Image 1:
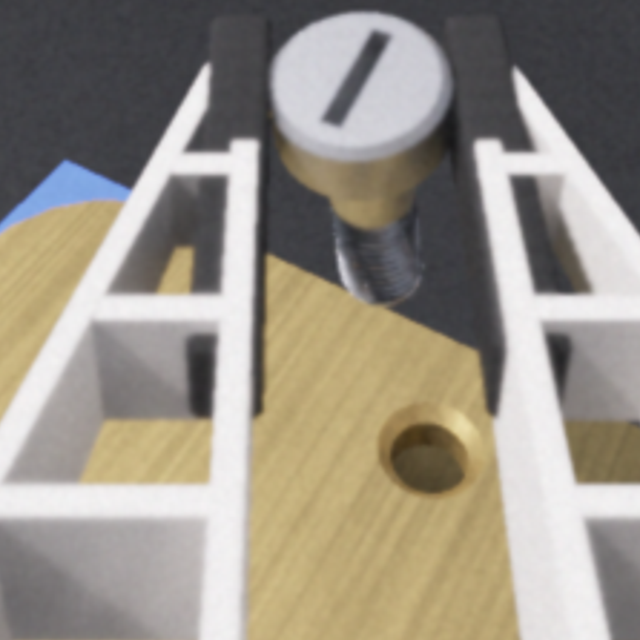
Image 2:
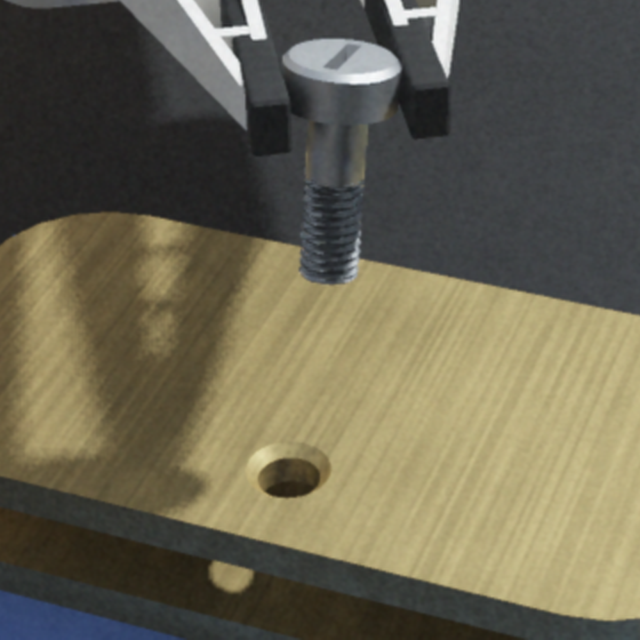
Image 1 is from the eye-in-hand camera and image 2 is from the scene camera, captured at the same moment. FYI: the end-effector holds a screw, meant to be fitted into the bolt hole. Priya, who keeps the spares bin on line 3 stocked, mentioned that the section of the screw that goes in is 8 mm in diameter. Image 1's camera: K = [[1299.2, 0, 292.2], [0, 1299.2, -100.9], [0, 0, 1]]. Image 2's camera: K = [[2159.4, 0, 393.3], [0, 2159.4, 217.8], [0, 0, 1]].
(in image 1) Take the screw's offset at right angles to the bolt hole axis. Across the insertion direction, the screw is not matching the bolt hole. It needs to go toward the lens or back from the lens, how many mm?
Back from the lens, 2.6 mm.
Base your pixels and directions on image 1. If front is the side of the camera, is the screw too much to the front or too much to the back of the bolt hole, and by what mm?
Too much to the front, 2.6 mm.
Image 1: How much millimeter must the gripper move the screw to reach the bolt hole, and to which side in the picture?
6.4 mm to the right
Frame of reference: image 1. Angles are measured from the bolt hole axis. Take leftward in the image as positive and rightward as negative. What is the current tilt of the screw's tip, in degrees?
-5°
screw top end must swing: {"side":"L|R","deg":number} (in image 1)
{"side":"R","deg":5}
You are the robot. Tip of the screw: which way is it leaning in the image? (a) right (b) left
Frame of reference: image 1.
a
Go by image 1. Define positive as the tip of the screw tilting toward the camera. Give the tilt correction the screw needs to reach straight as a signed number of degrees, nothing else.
11
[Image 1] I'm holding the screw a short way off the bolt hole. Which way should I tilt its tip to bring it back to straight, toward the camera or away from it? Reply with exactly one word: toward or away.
toward
